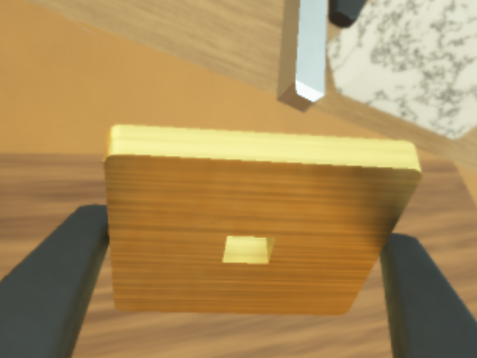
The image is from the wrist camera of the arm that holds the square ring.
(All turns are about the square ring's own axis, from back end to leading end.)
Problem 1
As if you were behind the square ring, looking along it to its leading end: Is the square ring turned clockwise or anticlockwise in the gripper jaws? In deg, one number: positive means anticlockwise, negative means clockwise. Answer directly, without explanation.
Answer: -4
